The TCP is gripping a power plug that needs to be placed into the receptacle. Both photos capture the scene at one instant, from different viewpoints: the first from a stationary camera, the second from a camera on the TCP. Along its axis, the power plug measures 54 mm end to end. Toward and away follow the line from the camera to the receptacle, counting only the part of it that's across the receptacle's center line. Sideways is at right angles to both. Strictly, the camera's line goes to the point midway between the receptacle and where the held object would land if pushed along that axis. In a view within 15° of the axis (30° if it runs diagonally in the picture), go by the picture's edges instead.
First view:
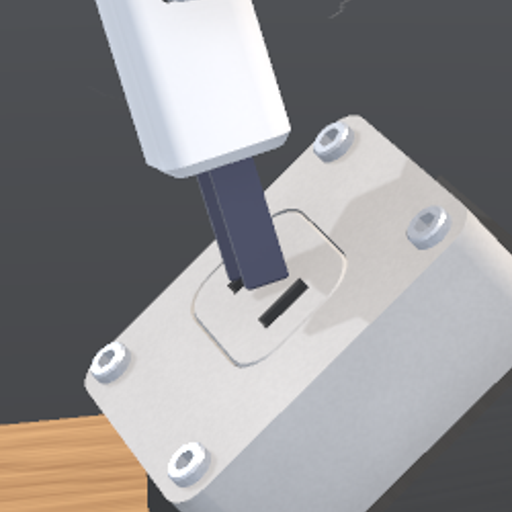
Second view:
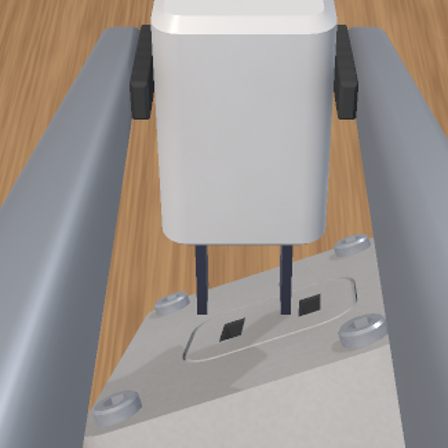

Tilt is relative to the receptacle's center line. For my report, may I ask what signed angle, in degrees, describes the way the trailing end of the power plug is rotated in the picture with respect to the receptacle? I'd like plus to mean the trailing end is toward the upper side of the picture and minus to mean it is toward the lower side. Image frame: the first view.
+28°
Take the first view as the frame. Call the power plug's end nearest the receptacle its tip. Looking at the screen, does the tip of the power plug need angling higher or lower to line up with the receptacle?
Higher
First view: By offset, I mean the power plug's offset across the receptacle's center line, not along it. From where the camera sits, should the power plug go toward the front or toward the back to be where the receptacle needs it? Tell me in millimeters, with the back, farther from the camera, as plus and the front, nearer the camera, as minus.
+3 mm
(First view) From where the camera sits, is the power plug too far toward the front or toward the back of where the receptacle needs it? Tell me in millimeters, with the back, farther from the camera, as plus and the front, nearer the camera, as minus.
-3 mm
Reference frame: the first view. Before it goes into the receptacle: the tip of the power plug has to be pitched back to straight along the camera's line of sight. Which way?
Away from the lens
